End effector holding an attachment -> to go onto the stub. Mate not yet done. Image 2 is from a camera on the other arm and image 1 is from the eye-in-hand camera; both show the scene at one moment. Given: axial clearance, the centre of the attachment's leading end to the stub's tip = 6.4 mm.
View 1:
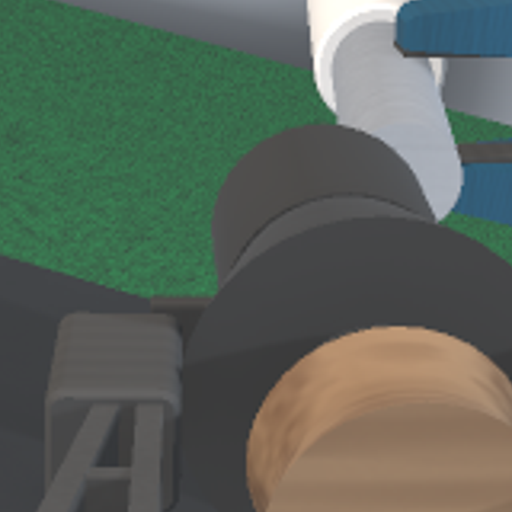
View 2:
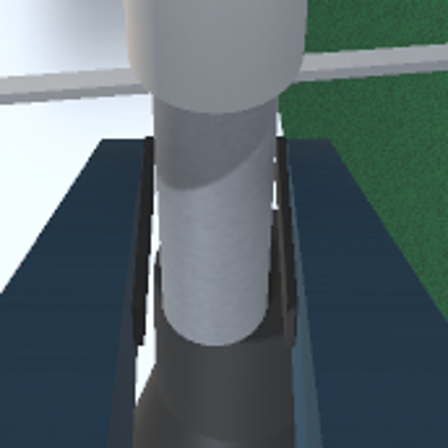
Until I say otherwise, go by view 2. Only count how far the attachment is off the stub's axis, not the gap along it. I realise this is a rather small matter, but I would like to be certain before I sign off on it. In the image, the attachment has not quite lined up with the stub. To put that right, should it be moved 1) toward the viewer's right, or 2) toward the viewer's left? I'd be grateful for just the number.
2
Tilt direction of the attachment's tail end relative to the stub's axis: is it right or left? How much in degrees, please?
left, 1 deg
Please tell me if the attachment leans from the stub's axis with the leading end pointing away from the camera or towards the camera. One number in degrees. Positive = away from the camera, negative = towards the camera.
+4
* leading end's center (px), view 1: [320, 227]
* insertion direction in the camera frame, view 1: [-0.08, -0.40, 0.91]
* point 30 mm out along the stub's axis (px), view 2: [214, 426]
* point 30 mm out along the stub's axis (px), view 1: [428, 289]
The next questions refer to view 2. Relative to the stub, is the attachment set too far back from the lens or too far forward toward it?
Too far back from the lens, 8.8 mm.
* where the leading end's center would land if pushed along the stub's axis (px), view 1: [318, 205]
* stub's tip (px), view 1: [404, 178]
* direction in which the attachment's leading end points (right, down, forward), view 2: [0.02, -0.76, -0.65]
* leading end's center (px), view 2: [241, 267]
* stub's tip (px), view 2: [214, 299]
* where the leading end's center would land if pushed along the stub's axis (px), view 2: [242, 236]
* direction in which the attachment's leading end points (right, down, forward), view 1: [-0.15, -0.38, 0.91]
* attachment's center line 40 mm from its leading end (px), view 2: [230, 441]
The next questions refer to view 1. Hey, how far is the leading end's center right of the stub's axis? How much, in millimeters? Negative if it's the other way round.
-9.2
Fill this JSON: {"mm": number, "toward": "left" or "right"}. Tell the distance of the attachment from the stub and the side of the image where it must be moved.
{"mm": 9.2, "toward": "right"}
